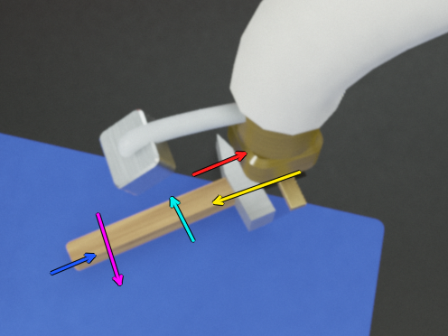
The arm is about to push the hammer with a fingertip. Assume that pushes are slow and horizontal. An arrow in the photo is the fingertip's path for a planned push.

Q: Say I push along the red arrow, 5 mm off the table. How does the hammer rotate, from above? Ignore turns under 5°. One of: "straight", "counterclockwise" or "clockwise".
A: clockwise
